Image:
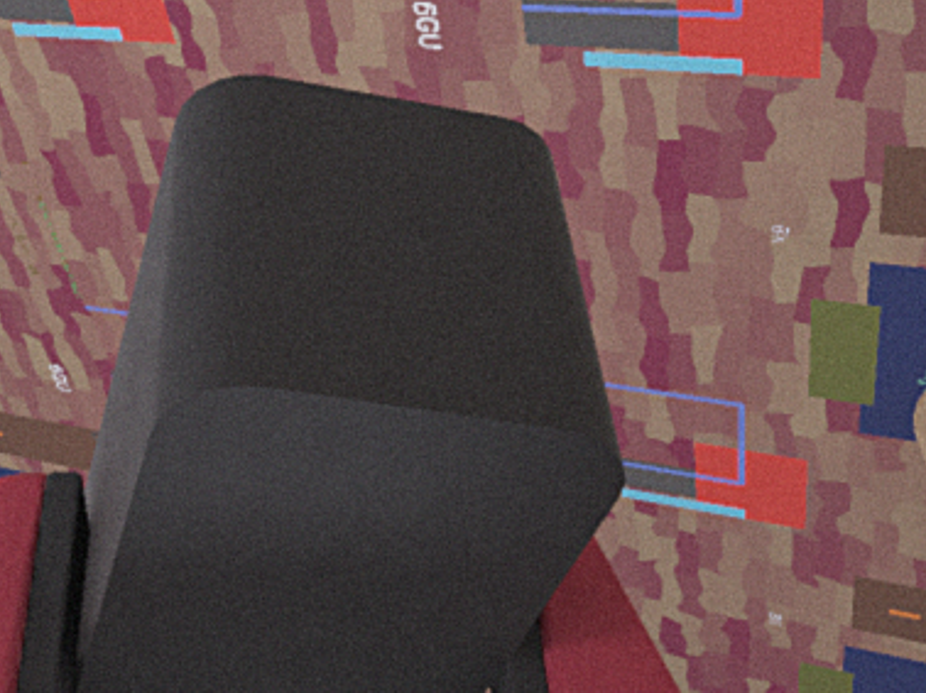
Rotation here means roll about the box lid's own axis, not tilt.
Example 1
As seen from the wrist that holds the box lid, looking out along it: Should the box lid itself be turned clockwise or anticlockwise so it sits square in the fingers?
Anticlockwise
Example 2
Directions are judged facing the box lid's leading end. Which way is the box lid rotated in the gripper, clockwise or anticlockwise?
Anticlockwise
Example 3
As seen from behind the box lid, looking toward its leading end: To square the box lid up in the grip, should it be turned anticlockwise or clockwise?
Anticlockwise
